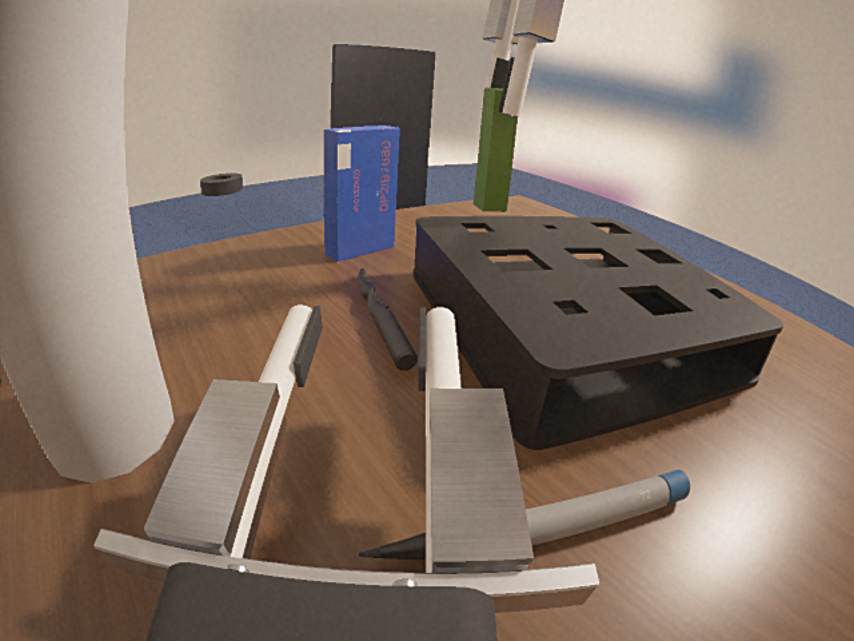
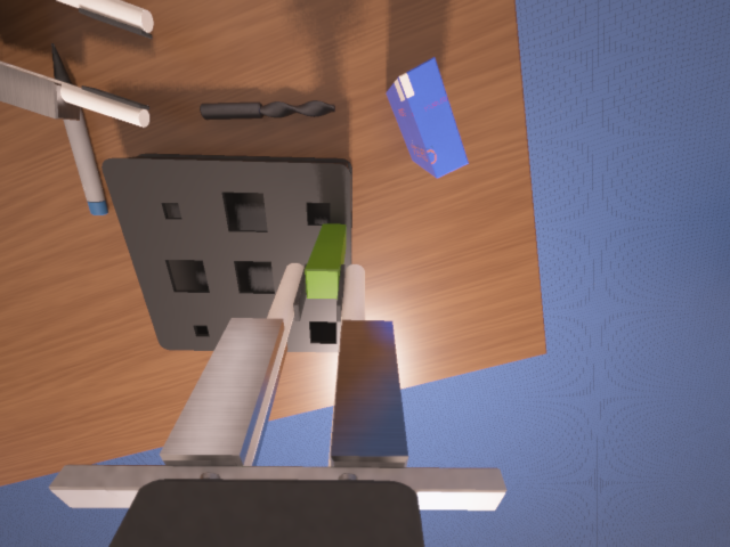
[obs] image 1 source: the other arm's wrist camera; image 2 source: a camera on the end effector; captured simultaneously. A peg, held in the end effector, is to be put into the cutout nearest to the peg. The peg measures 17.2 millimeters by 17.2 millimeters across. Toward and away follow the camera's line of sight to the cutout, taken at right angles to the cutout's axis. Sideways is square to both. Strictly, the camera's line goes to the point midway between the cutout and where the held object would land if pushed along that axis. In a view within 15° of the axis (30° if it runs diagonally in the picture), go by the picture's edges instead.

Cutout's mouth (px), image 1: (477, 227)
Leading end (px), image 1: (489, 208)
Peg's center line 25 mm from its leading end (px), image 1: (493, 172)
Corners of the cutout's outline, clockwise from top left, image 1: (460, 223), (484, 222), (495, 231), (470, 231)
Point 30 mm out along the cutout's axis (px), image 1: (482, 181)
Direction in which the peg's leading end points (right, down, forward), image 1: [-0.06, 0.87, 0.49]
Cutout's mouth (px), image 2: (318, 214)
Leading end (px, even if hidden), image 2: (334, 234)
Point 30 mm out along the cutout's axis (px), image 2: (312, 226)
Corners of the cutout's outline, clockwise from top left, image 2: (305, 202), (329, 202), (330, 226), (307, 225)
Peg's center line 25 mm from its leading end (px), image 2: (331, 246)
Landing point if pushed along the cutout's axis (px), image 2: (335, 231)
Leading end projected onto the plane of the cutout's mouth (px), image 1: (488, 221)

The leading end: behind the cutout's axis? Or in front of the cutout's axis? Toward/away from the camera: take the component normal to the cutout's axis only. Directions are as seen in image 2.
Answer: Behind

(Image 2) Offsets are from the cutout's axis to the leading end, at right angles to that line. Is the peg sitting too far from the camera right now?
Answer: Yes

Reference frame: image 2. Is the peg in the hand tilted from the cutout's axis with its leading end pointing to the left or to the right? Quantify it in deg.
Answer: 0°

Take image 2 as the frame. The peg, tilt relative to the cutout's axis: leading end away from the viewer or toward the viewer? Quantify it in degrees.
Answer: 0°
